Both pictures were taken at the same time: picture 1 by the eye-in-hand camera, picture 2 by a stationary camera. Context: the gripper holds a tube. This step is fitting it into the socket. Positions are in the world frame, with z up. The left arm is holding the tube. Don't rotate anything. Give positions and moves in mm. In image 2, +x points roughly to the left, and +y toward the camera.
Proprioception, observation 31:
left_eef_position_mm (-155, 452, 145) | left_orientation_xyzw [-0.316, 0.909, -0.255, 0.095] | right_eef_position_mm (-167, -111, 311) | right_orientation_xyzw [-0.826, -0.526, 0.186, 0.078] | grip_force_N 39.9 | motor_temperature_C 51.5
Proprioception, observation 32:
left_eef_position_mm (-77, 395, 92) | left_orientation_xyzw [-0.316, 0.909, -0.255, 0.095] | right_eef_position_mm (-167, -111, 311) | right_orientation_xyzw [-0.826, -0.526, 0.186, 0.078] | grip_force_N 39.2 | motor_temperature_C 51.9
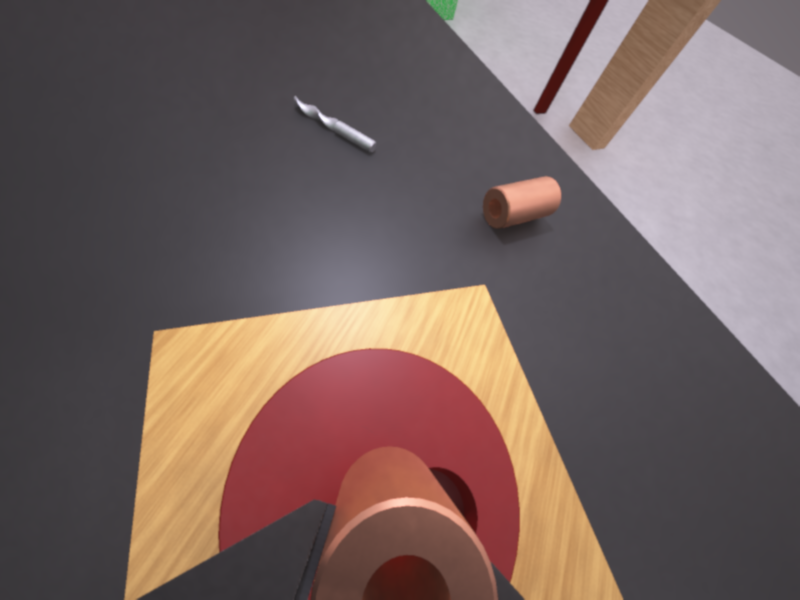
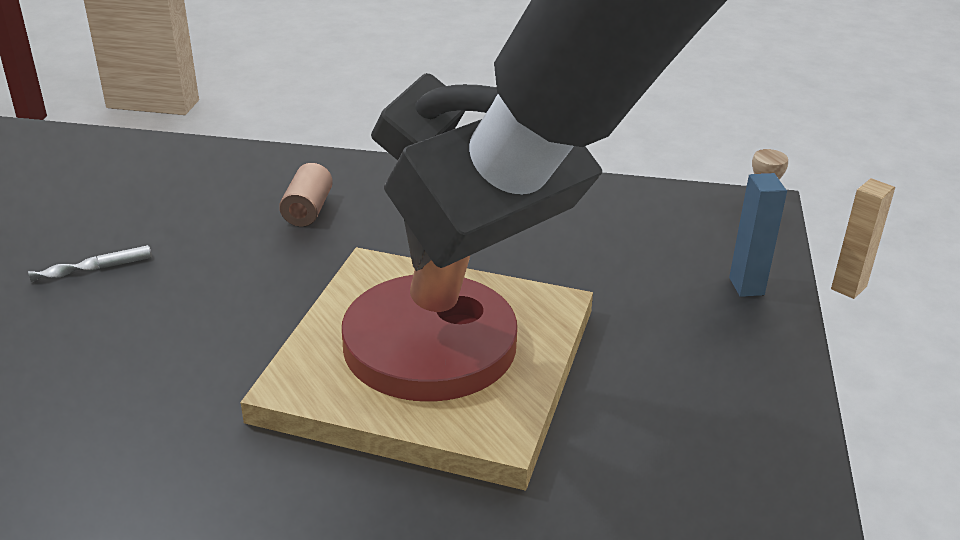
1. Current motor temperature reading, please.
51.9 C
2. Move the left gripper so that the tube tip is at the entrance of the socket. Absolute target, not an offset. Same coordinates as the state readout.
(-94, 379, 66)
